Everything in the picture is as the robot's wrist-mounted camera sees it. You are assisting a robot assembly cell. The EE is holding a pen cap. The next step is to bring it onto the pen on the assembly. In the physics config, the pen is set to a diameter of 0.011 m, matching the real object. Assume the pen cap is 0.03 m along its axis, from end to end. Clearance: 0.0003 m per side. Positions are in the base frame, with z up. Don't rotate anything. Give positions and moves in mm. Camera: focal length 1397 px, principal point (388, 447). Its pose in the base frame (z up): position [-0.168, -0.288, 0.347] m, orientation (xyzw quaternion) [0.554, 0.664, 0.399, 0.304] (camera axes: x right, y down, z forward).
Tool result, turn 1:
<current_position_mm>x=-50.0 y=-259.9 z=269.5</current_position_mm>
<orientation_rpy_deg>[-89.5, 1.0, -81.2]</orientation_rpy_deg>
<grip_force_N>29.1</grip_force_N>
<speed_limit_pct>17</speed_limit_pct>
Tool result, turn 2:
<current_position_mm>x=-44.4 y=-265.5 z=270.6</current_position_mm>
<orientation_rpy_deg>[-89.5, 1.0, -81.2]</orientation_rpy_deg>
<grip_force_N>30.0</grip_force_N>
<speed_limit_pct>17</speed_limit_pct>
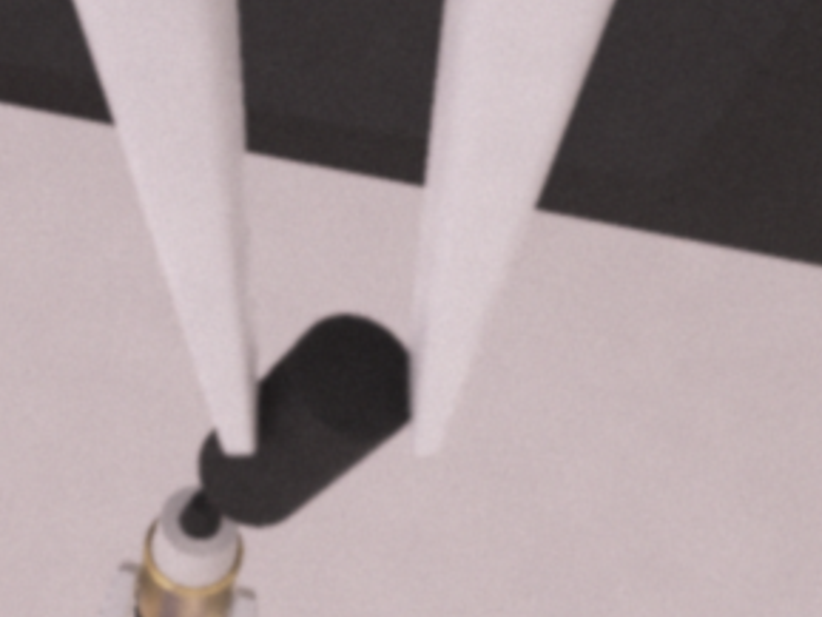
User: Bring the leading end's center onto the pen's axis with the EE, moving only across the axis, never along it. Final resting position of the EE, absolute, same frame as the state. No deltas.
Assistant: x=-44.4 y=-270.3 z=270.3

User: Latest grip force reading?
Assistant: 30.0 N

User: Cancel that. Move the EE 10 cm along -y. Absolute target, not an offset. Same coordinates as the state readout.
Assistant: x=-44.4 y=-365.5 z=270.6
